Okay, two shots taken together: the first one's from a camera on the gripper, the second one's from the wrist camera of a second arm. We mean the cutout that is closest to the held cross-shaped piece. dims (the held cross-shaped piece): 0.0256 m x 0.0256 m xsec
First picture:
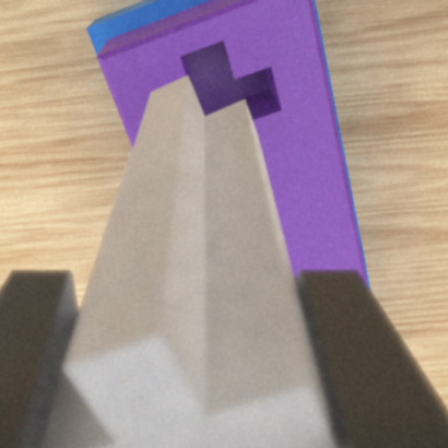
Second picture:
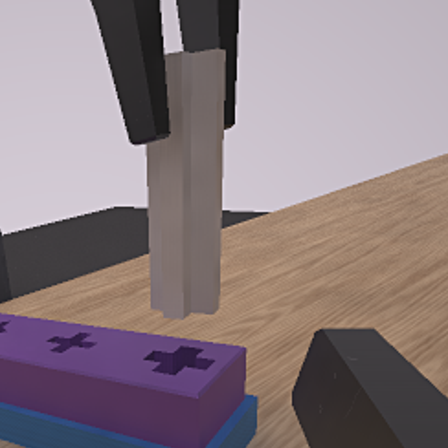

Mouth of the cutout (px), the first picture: [219, 108]
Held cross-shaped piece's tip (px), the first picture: [194, 142]
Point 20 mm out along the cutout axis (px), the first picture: [224, 133]
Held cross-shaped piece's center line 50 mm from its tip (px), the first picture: [189, 252]
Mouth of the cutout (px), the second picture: [178, 359]
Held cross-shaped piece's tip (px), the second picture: [184, 309]
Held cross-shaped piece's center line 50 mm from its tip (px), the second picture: [184, 177]
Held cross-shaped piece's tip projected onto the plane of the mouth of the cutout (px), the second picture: [185, 353]
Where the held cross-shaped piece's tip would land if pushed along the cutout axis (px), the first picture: [193, 117]

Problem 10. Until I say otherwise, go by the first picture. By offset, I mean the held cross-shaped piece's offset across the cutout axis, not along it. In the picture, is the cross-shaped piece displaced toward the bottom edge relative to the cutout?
Yes

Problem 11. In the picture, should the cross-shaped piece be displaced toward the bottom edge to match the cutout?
No

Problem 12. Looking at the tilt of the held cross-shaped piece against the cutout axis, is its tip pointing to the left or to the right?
Right

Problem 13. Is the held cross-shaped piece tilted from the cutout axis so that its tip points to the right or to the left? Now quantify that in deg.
Right, 2°

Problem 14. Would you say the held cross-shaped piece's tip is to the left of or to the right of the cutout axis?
Left

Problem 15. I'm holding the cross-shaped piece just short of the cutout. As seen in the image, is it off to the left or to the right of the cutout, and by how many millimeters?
To the left, 6.2 mm

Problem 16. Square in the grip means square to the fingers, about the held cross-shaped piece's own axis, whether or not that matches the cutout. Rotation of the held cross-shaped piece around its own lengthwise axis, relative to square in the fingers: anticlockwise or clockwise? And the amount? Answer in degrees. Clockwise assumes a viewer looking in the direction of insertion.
Anticlockwise, 24°

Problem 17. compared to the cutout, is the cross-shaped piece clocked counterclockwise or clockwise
counterclockwise

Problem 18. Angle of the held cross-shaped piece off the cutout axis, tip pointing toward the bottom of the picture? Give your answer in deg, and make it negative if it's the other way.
0
